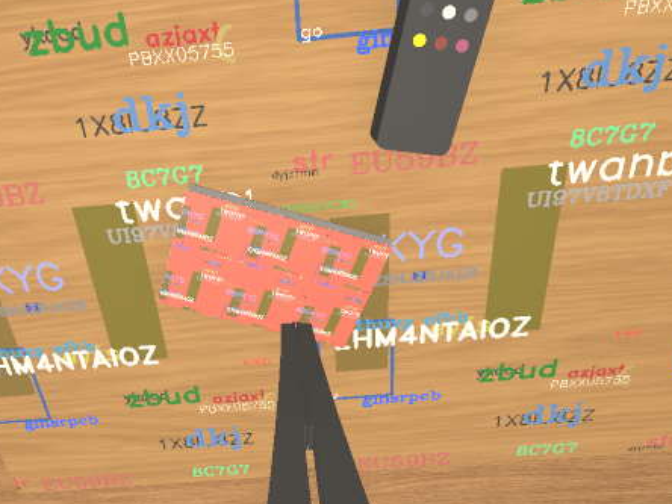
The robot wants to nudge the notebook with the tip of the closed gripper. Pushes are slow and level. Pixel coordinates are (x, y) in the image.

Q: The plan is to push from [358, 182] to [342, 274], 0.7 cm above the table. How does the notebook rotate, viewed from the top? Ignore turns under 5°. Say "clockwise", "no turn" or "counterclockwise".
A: clockwise
